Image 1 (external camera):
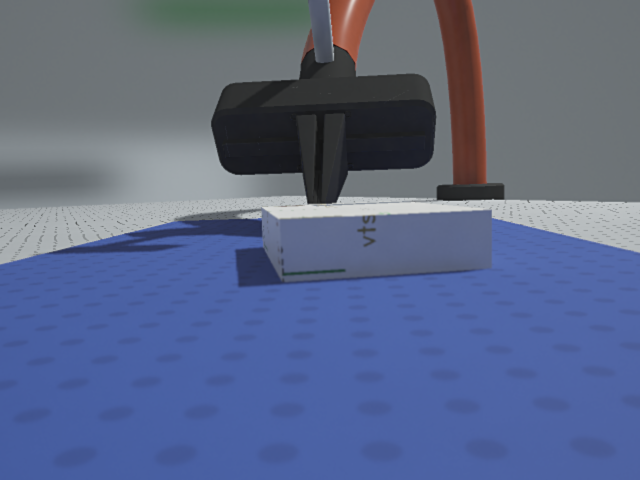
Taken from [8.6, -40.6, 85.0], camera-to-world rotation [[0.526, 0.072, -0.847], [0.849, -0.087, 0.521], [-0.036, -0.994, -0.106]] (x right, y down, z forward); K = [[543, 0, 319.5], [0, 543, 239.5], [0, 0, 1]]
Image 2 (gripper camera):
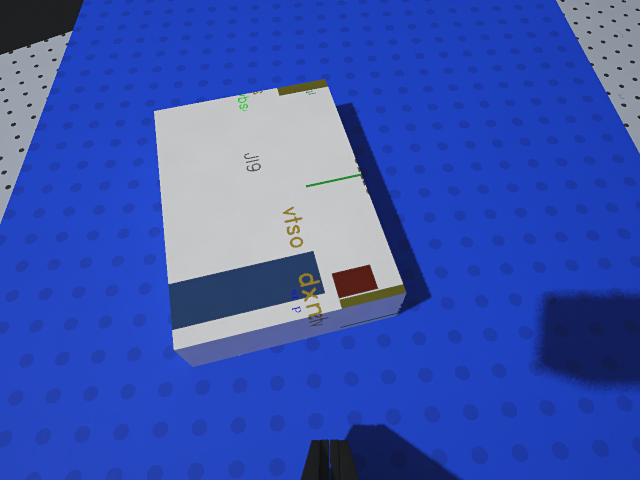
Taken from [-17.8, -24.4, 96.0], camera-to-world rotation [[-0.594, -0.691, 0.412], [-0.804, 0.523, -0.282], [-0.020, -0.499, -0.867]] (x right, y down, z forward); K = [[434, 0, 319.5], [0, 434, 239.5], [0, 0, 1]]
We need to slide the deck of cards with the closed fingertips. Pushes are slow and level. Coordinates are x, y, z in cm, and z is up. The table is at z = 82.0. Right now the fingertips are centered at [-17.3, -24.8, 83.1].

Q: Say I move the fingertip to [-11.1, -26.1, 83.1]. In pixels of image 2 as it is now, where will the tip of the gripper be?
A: [250, 266]

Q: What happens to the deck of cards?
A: It slides, and turns clockwise by about 10° (seen from above).
